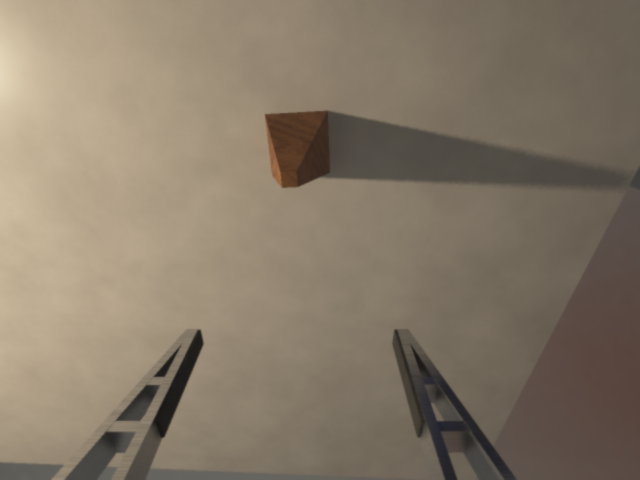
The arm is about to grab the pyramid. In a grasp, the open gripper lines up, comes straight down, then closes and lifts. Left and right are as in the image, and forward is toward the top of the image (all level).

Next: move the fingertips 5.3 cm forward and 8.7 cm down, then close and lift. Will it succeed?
Yes
